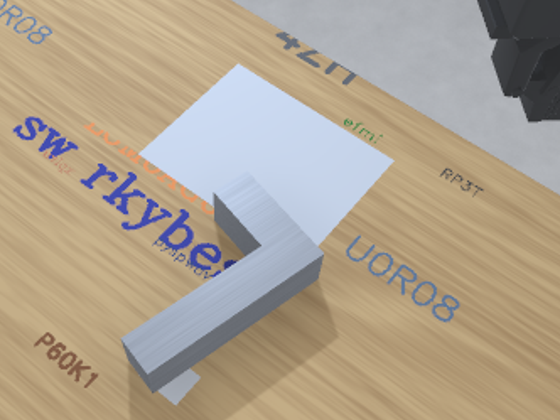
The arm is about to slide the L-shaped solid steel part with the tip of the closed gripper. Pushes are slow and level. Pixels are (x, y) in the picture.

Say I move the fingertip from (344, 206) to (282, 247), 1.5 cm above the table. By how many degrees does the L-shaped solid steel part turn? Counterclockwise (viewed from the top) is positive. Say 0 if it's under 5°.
0
